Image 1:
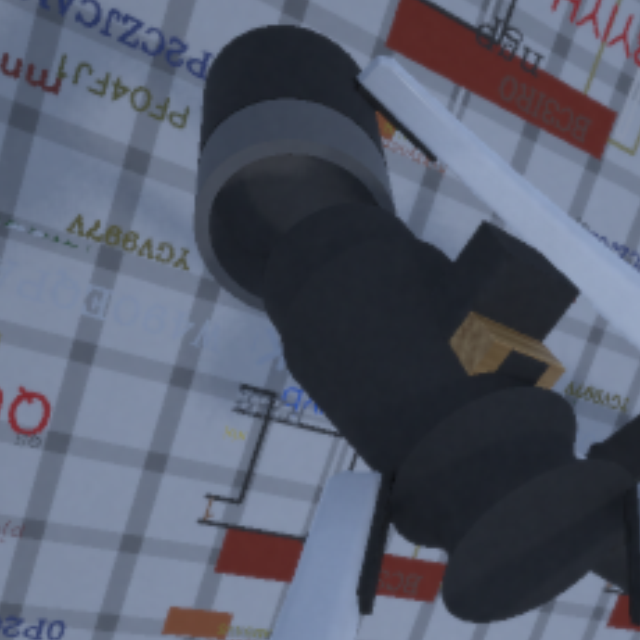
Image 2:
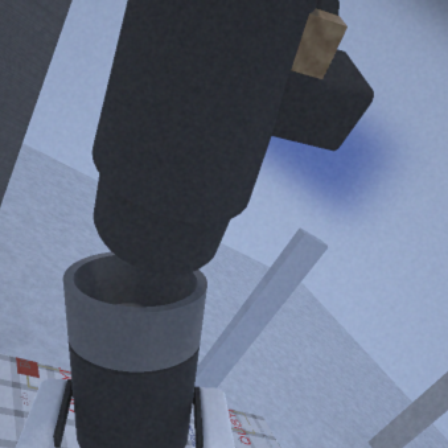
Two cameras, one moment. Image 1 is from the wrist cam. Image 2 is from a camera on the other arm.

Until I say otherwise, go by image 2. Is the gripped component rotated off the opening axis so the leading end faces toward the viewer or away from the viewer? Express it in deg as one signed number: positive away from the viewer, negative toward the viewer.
+17
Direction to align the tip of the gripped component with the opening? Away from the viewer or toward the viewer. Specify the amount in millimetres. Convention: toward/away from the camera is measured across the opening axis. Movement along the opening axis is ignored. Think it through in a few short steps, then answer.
Image 2: leading end at [155, 232], opening at [136, 277]
Image 1: leading end at [339, 274], opening at [299, 235]
Let g be the gap along the axis, d the offset away from image 2's camera, and s the offset to the right in image 2
s ≈ 3.8 mm
In image 2 it looks 8.9 mm out along the axis: 0.91 g + 0.41 d - 0.01 s = 8.9
In image 1 it looks 5.7 mm out along the axis: 0.5 g - 0.58 d - 0.64 s = 5.7
Solving: g = 11.6 mm, d = -4.0 mm
Answer: Away, 4.0 mm
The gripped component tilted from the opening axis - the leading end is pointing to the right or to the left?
Left
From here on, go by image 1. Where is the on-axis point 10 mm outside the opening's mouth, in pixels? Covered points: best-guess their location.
[301, 269]
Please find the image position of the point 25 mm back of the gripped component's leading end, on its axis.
[412, 372]
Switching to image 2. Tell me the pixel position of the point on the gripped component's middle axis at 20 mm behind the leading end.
[185, 131]
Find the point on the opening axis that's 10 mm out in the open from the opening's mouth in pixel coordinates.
[137, 232]
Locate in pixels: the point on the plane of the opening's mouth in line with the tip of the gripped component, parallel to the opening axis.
[153, 286]
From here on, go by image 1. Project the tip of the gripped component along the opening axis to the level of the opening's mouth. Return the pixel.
[334, 235]
